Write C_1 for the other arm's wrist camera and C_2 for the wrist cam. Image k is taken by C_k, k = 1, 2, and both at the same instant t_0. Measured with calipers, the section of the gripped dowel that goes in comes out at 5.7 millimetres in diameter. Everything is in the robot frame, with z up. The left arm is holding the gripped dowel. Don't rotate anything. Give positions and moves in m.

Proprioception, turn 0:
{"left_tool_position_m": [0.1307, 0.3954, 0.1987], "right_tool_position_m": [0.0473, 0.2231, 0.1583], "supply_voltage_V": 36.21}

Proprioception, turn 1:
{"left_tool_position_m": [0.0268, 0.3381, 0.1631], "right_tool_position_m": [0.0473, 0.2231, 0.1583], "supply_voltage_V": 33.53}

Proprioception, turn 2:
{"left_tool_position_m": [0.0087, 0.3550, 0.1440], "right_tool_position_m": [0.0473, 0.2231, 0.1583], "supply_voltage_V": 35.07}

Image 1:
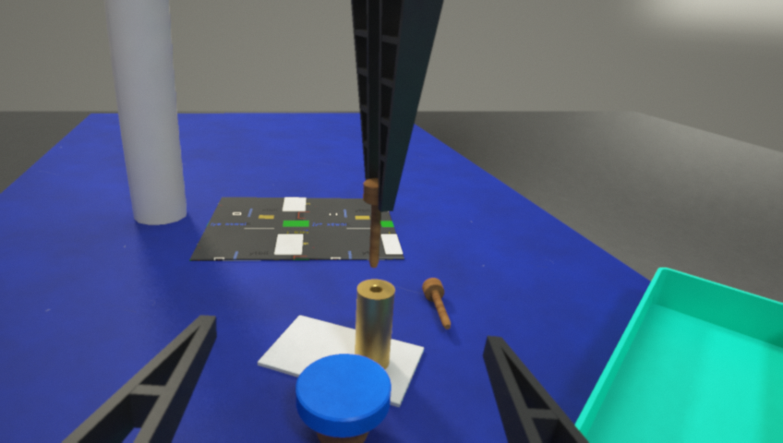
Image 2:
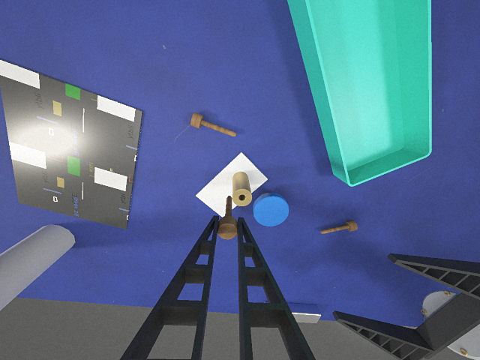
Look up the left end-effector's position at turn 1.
[0.0268, 0.3381, 0.1631]
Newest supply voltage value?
35.07 V
